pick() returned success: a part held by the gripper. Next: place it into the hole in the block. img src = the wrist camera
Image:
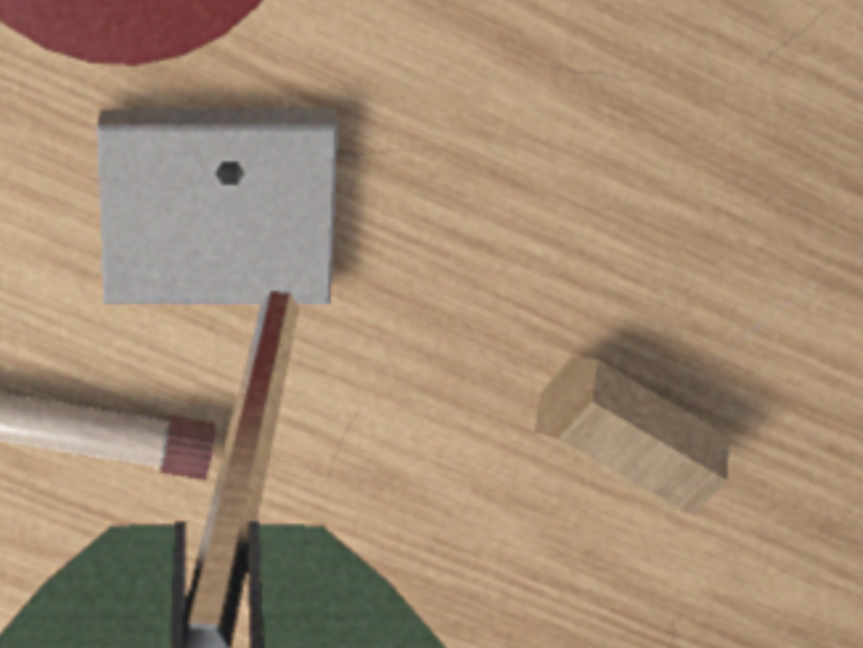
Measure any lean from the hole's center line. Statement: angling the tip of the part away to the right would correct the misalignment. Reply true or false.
false
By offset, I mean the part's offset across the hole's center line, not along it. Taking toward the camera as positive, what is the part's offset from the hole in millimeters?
9.9 mm
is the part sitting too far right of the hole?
yes
